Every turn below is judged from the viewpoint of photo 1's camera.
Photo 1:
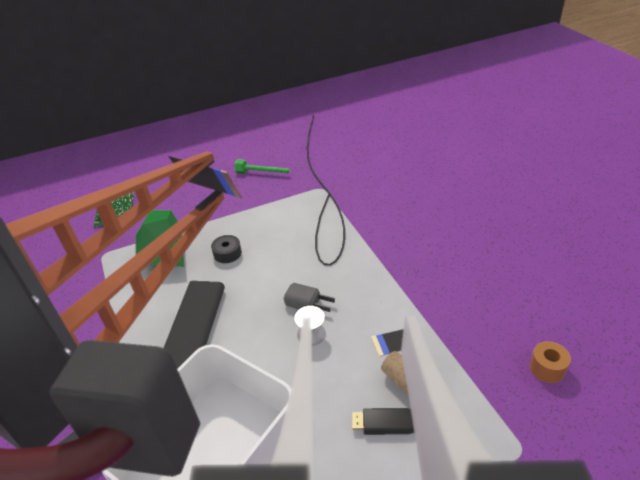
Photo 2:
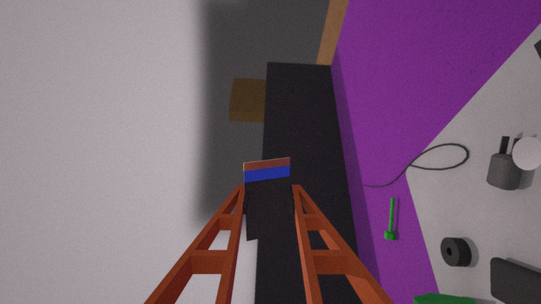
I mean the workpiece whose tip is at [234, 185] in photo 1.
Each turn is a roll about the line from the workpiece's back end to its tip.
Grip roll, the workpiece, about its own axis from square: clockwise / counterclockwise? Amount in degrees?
Counterclockwise, 17°
